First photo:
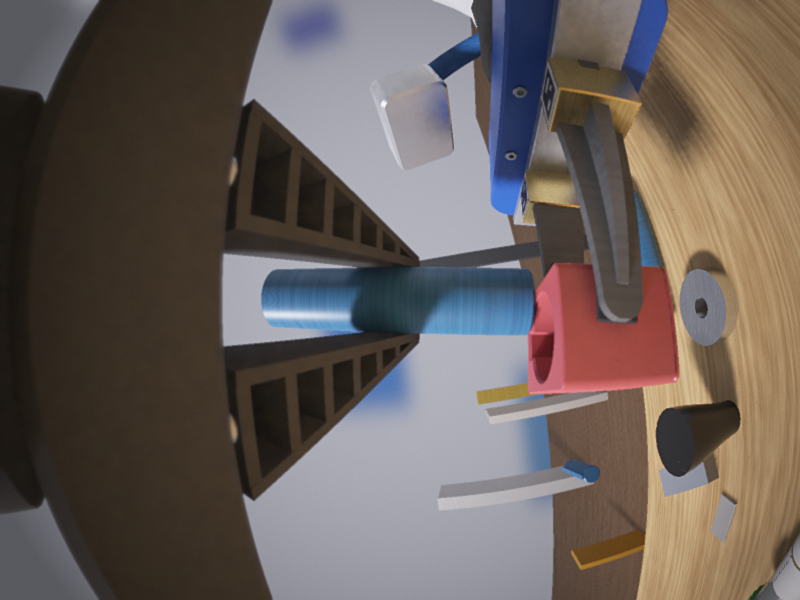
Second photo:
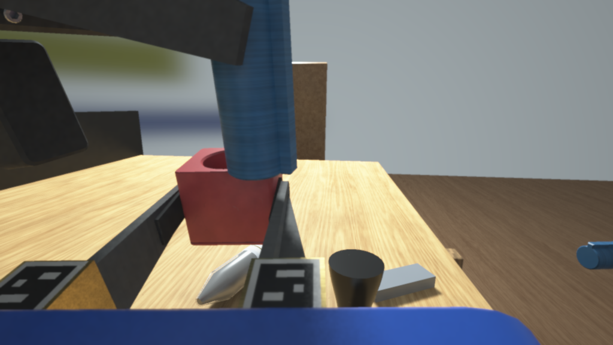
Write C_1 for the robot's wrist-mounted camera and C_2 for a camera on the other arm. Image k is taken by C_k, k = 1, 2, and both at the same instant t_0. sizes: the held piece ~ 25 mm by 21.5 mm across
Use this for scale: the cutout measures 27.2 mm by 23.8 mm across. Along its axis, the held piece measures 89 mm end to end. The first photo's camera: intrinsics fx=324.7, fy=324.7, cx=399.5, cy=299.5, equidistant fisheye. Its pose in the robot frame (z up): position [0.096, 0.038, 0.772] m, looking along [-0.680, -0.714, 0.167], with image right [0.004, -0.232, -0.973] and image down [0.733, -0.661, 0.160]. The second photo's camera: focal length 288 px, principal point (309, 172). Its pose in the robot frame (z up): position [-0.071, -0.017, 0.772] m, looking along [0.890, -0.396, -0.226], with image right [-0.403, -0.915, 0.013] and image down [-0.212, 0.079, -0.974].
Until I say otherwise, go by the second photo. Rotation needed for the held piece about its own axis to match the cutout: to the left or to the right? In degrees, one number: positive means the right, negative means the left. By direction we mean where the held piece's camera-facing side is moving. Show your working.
Across its tip, its midline runs from (230, 166) to (287, 172)
Matched to the cutout, that would run from (226, 170) to (289, 168)
So it's rolled about 17° to the left
Answer: 17
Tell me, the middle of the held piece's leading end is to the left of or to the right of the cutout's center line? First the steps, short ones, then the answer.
Tip at (258, 169), cutout at (232, 157)
Gap along the axis ≈ 0.2 mm
Pushed straight in, it lands at (258, 170)
Its miss has a component of 23.9 px to the right
Scale that way ≈ 2.64 px/mm
Offset = 23.9 / 2.64 = 9.1 mm
Answer: Right
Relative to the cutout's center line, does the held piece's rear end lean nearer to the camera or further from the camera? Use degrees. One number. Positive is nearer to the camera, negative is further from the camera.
0
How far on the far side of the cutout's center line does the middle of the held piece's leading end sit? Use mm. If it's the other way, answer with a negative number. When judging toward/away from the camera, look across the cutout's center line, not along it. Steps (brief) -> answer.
The second photo: tip at (258, 169), cutout at (232, 157)
The first photo: tip at (528, 302), cutout at (541, 337)
Let g be the gap along the axis, d the offset away from the second photo's camera, and s the offset to the right in the second photo
s ≈ 9.0 mm
In the second photo it looks -5.2 mm out along the axis: 0.95 g + 0.31 d - 0.01 s = -5.2
In the first photo it looks -11.4 mm across the axis (down is positive): 0.9 d + 0.43 s = -11.4
Solving: g = 0.2 mm, d = -17.0 mm
Answer: -17.0
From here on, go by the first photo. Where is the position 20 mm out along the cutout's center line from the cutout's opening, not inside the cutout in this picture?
(469, 337)
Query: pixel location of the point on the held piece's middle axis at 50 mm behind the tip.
(375, 299)
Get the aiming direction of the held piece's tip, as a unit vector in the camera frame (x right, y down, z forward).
[0.98, 0.01, -0.18]
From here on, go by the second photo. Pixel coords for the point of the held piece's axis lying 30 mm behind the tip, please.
(249, 83)
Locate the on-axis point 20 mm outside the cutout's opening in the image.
(226, 108)
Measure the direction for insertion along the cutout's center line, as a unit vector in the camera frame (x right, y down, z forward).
[0.03, 0.92, 0.38]
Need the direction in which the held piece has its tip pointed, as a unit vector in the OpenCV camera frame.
[0.03, 0.92, 0.39]
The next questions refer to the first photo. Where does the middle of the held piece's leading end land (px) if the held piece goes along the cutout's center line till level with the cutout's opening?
(529, 302)
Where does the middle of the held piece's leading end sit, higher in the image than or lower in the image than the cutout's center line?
Higher
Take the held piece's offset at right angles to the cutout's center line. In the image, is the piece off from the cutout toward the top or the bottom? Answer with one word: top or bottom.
top
